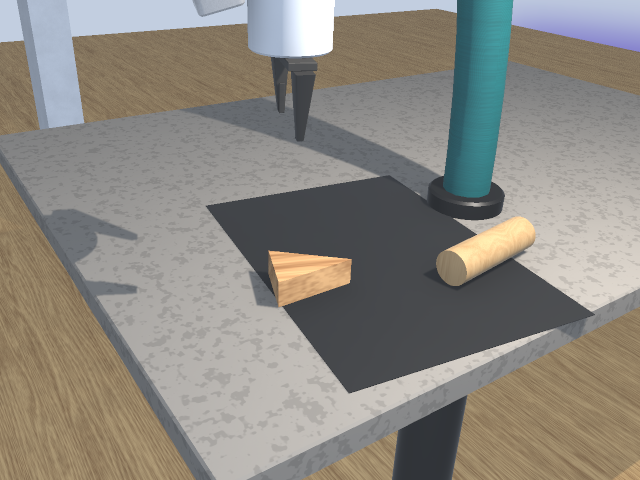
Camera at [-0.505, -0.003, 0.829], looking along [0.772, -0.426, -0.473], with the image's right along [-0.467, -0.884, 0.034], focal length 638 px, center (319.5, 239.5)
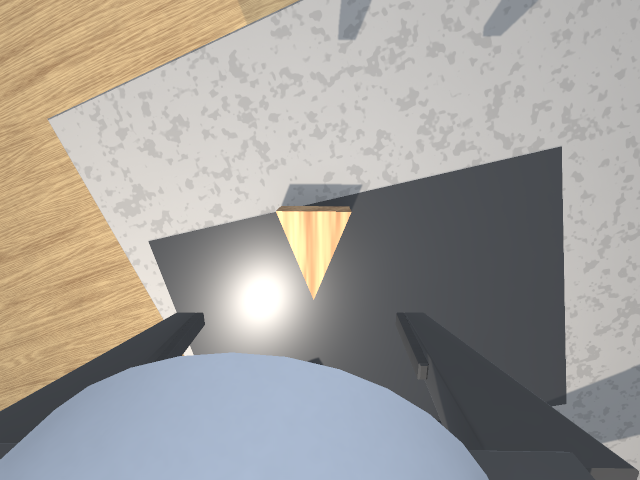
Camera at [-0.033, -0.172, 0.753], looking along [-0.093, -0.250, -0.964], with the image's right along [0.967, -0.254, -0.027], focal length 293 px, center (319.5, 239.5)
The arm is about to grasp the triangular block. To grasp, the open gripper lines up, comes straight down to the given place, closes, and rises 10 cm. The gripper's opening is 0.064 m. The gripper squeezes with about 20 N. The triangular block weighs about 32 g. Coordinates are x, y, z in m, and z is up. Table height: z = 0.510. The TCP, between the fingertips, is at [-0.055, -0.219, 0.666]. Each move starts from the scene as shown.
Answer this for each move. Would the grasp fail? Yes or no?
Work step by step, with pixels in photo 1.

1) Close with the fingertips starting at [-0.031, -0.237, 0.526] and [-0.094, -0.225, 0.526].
Open fingertips: [293, 256] and [312, 292]
Their height above the table: 0.016 m
Way in: clear.
The fingers overlap it by 0.009 m from their tips.
Width at the pads: 0.036 m
Once gripped, the pads press on it about 20° from head-on.
Weight: about 32 g
Center of mass: [299, 275], 0.002 m horizontally from the middle of where it's gripped
The pads can hold that.
Answer: No

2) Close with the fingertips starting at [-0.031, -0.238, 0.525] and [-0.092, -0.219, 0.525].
Open fingertips: [294, 257] and [305, 294]
Their height above the table: 0.015 m
Way in: clear.
The fingers overlap it by 0.011 m from their tips.
Width at the pads: 0.039 m
Once gripped, the pads press on it about 20° from head-on.
Weight: about 32 g
Center of mass: [299, 275], 0.001 m horizontally from the middle of where it's gripped
The pads can hold that.
Answer: No

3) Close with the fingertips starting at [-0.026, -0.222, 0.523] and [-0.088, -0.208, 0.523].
Open fingertips: [277, 260] and [291, 297]
Their height above the table: 0.013 m
Way in: clear.
The fingers overlap it by 0.013 m from their tips.
Width at the pads: 0.050 m
Once gripped, the pads press on it about 20° from head-on.
Weight: about 32 g
Center of mass: [299, 275], 0.015 m horizontally from the middle of where it's gripped
The pads can hold that.
Answer: No
